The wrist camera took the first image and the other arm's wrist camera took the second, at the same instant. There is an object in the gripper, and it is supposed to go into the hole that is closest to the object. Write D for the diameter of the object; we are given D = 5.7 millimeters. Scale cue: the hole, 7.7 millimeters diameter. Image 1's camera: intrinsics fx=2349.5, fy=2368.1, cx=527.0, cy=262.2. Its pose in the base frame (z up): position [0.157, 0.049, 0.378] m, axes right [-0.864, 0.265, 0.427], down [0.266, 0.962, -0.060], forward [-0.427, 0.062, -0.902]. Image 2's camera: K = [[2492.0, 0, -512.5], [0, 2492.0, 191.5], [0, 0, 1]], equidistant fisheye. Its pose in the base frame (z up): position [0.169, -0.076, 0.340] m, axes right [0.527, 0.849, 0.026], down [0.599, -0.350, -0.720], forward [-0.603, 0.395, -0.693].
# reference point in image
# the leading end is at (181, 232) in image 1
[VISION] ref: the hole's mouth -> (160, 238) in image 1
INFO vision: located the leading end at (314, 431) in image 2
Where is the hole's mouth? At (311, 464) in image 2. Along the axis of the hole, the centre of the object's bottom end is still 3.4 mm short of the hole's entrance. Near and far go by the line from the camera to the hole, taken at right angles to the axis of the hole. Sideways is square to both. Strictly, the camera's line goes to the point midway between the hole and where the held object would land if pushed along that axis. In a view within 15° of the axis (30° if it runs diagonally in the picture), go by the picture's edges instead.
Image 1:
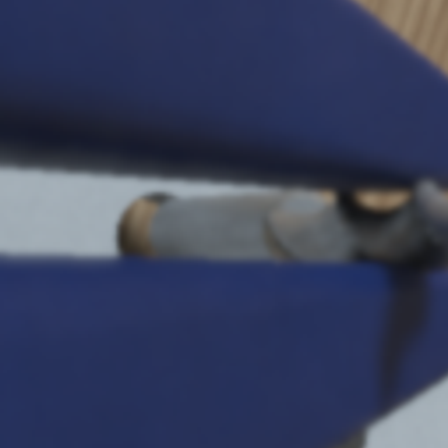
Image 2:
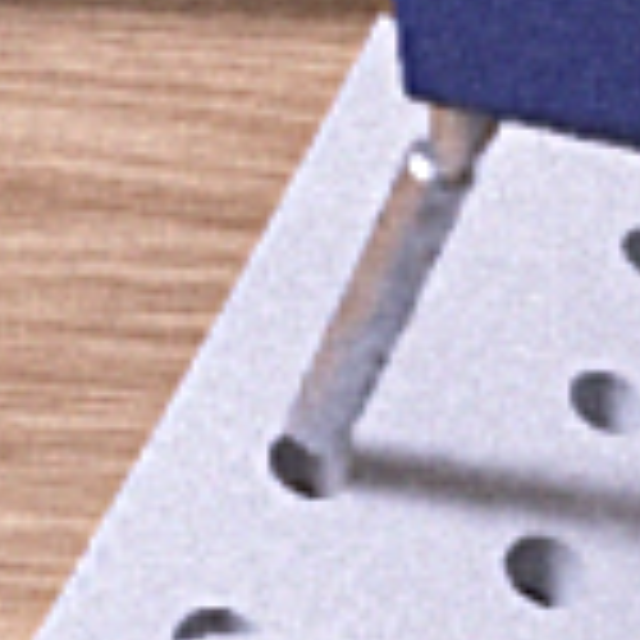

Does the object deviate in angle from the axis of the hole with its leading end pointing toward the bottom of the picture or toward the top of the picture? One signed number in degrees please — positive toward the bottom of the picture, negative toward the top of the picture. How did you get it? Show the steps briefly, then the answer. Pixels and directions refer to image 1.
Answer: Leading end at (181, 232)
50 mm back along its center line: (404, 227)
If it were straight, that would be at (416, 174)
The difference has a component of 48.6 px toward the bottom of the picture
At about 16.1 px/mm, that's 48.6 / 16.1 = 3.0 mm
Its back end leans asin(3.0 / 50) = 3° that way, so its leading end points toward the top of the picture
So: -3
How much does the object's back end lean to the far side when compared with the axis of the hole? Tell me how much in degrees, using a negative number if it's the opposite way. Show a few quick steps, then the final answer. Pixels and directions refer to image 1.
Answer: Leading end at (181, 232)
50 mm back along its center line: (404, 227)
If it were straight, that would be at (416, 174)
The difference has a component of 22.7 px to the near side
At about 14.71 px/mm, that's 22.7 / 14.71 = 1.5 mm
Its back end leans asin(1.5 / 50) = 2° that way, so its leading end points to the far side
So: -2
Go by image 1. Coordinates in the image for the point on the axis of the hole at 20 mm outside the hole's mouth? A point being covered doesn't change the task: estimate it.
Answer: (236, 220)
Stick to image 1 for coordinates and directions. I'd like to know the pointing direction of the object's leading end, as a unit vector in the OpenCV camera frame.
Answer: [-0.41, -0.01, 0.91]
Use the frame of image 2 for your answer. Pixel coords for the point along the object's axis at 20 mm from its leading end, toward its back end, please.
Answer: (397, 259)
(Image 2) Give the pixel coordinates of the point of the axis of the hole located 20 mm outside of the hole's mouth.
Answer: (378, 296)
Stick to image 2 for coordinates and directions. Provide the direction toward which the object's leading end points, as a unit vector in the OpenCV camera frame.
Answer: [-0.09, 0.72, 0.69]
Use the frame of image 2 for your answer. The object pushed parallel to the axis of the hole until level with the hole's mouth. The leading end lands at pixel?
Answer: (304, 458)
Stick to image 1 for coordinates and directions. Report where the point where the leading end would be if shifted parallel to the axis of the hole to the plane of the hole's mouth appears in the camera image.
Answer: (169, 234)
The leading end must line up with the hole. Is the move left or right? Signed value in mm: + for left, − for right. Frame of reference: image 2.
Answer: -0.8
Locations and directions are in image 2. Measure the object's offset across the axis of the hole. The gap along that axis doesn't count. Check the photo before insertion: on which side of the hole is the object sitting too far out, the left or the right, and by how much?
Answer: The left, 0.8 mm
